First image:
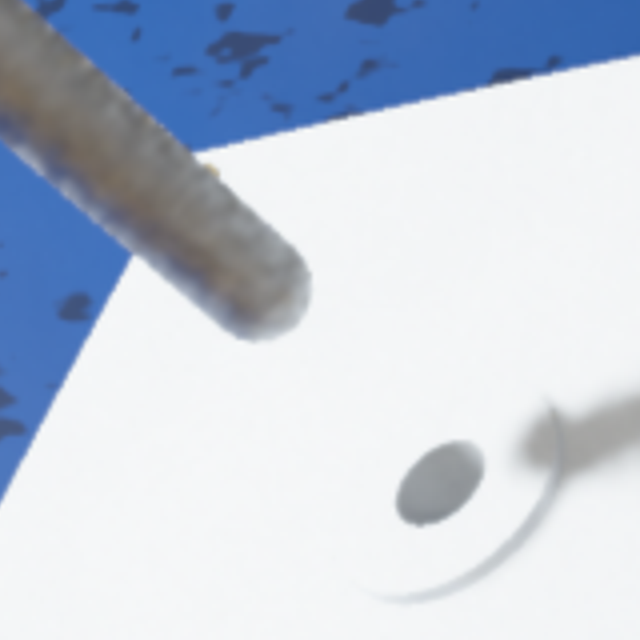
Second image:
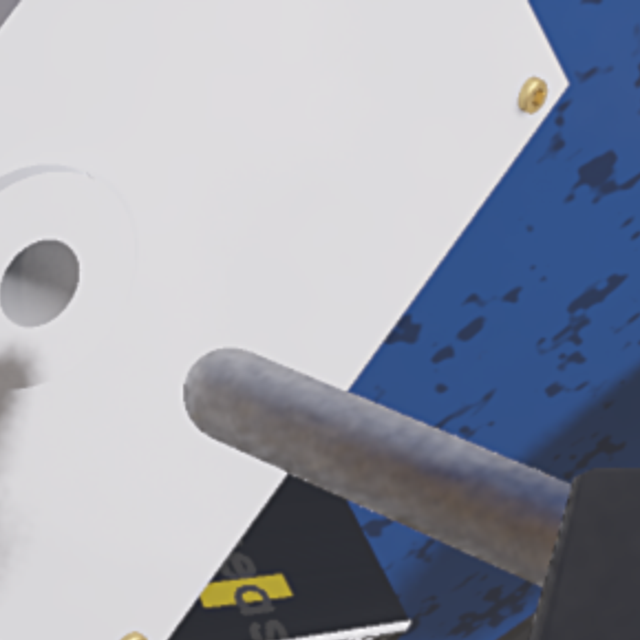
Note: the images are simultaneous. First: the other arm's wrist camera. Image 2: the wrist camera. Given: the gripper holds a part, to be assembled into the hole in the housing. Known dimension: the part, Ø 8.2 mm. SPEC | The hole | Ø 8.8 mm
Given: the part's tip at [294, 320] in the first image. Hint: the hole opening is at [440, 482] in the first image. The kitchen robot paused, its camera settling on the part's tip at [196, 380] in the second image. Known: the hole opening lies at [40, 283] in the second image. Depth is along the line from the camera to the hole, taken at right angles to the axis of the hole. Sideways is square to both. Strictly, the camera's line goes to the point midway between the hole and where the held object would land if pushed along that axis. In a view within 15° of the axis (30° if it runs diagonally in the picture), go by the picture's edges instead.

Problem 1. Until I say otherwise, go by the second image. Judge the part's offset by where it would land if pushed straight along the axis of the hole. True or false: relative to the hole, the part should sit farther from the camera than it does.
False

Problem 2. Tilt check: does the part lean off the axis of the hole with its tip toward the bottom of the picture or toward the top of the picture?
Down
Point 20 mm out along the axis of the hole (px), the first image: [299, 327]
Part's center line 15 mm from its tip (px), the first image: [153, 195]
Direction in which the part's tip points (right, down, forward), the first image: [0.62, 0.54, 0.57]
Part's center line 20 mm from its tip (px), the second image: [379, 459]
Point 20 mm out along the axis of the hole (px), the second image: [187, 382]
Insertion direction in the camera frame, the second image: [-0.77, -0.50, 0.38]
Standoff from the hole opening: 20.2 mm
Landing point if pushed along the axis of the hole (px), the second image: [48, 281]
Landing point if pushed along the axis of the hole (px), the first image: [436, 476]

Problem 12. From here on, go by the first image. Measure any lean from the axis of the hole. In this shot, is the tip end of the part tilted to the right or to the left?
It's tilted to the right.
